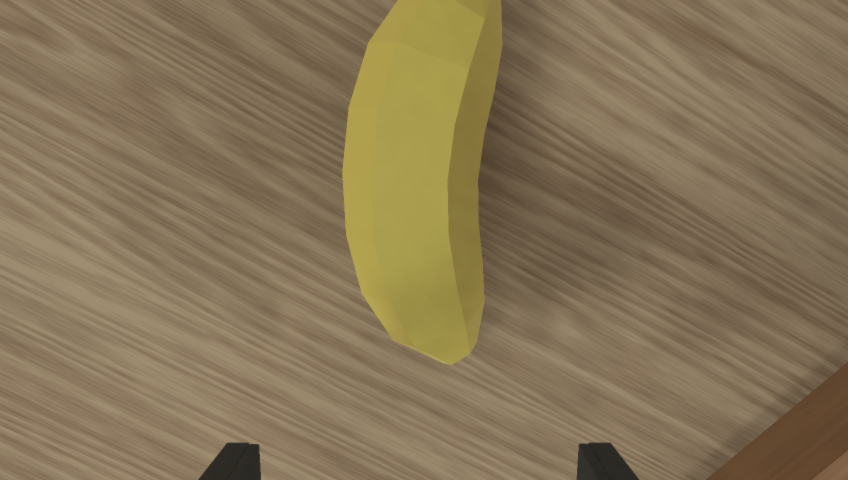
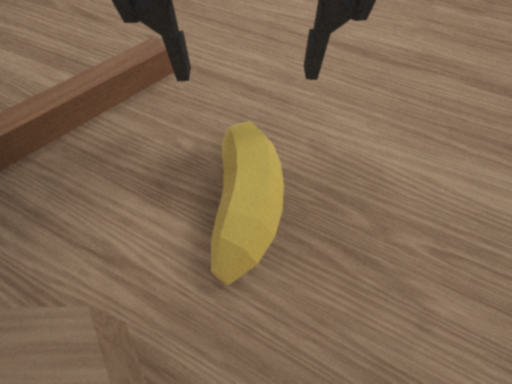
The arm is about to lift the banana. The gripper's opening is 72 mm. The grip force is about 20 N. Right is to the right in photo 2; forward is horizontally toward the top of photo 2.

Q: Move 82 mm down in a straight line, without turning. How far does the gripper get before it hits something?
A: About 45 mm
